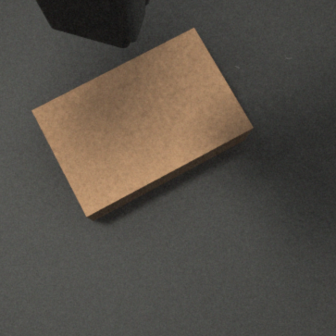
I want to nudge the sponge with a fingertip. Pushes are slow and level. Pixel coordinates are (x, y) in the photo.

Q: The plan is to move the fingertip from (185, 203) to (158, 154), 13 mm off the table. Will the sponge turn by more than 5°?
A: No
